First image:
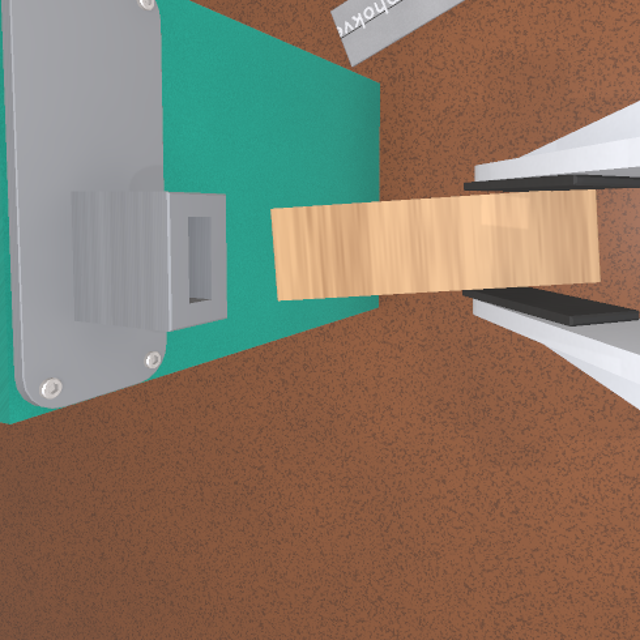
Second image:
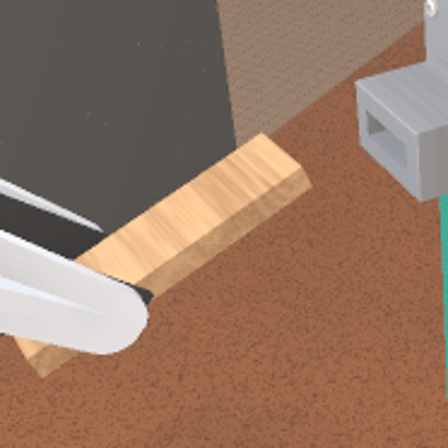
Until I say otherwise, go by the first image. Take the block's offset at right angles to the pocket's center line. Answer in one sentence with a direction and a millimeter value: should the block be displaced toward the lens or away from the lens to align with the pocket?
It should be displaced 4.6 mm away from the lens.
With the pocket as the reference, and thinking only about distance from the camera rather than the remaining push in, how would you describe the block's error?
Closer to the camera than the target
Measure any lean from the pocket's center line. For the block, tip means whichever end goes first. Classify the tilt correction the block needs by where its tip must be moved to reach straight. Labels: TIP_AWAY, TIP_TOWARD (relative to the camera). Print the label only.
TIP_AWAY
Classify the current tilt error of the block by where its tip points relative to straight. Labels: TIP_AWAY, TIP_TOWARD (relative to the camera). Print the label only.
TIP_TOWARD
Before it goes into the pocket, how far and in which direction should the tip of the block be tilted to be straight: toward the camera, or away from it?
18° away from the camera
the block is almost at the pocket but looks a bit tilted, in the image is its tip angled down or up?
its tip is angled down.
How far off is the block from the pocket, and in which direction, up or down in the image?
2.0 mm up
